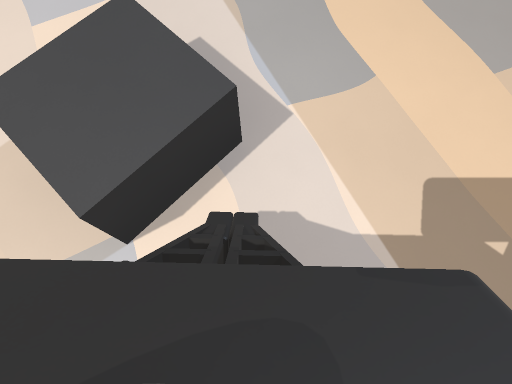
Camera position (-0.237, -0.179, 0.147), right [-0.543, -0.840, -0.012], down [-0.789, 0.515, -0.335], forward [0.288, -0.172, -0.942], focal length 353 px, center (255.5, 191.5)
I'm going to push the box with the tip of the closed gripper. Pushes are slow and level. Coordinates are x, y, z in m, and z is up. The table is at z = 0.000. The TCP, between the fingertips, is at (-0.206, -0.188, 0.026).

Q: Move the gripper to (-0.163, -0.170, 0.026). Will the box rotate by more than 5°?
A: Yes
